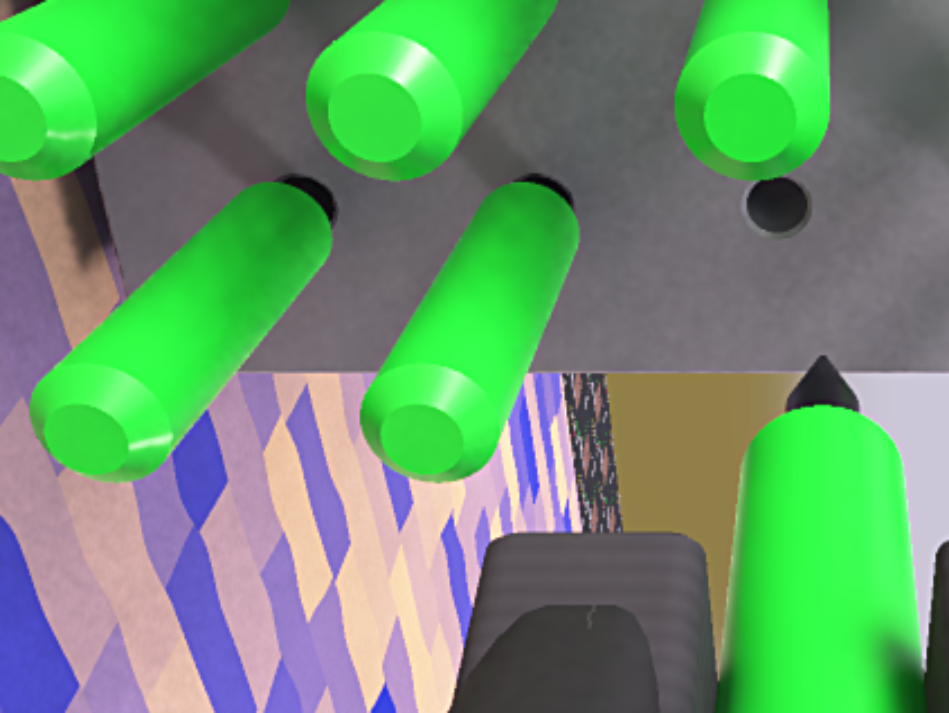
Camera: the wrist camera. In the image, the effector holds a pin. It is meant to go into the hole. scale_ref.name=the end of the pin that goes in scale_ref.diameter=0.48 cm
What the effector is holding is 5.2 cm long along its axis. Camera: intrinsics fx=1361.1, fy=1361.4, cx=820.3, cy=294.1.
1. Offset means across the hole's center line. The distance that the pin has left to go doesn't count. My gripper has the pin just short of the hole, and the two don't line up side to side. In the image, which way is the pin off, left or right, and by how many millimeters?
Right, 4.2 mm
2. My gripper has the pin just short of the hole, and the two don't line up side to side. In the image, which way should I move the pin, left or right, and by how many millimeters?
Left, 4.2 mm
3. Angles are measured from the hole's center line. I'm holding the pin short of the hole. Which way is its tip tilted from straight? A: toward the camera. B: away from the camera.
B
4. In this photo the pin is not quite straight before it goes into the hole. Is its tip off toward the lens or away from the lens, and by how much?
Away from the lens, 2°
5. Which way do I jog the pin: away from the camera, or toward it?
away
